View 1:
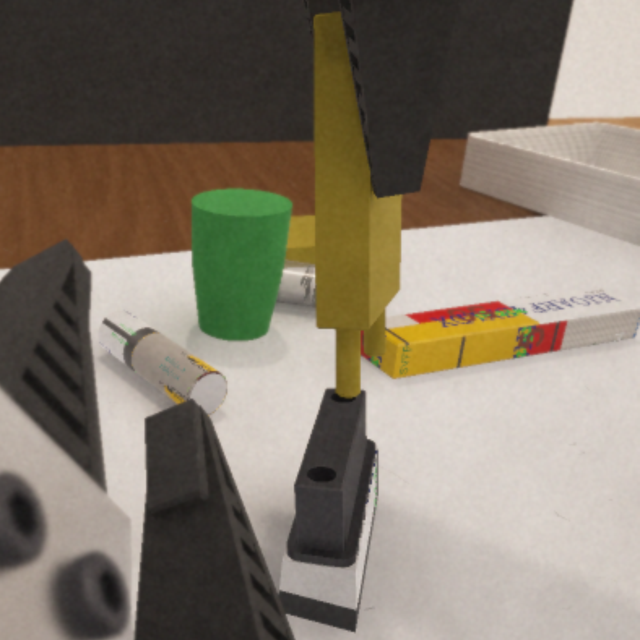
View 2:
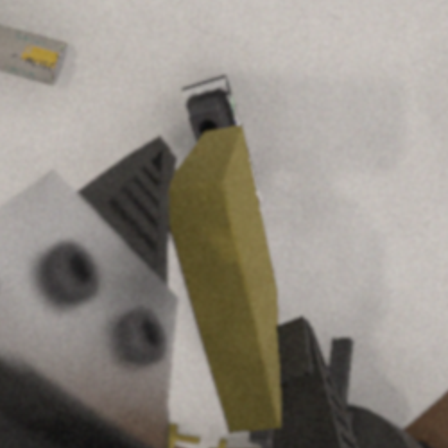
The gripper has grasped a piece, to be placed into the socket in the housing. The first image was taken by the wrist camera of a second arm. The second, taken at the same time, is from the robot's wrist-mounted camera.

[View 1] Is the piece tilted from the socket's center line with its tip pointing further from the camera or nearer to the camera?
Nearer

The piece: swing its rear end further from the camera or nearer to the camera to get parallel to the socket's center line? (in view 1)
Nearer

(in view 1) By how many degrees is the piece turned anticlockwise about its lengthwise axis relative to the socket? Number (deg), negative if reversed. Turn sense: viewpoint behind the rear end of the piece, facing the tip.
-3

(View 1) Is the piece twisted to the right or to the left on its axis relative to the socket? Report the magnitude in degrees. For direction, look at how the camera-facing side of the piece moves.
3° left

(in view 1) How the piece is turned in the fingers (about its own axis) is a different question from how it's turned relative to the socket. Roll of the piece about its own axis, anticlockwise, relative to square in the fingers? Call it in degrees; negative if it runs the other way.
-20

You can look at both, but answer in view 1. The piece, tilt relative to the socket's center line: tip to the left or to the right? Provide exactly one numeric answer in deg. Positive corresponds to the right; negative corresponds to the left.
-1

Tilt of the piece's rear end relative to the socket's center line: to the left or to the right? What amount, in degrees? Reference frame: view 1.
1° right

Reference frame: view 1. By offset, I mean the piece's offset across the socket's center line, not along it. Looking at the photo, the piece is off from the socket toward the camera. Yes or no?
Yes

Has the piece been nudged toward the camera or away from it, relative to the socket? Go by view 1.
Toward it
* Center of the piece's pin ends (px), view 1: (362, 373)
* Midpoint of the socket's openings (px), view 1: (333, 432)
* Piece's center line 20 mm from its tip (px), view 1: (362, 271)
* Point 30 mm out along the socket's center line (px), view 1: (329, 296)
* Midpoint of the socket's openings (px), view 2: (223, 177)
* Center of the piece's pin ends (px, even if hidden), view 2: (245, 199)
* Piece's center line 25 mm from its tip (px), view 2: (240, 232)
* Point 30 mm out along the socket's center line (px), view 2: (220, 231)
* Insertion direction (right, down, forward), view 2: [0.01, -0.52, 0.85]
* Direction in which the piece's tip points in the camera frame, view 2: [0.07, -0.35, 0.93]
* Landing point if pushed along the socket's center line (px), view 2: (245, 176)
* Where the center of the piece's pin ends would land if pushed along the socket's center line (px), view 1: (363, 438)

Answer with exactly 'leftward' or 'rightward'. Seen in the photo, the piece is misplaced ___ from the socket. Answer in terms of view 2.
rightward

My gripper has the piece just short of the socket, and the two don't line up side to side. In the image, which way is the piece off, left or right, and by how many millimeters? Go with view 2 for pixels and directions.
Right, 6 mm
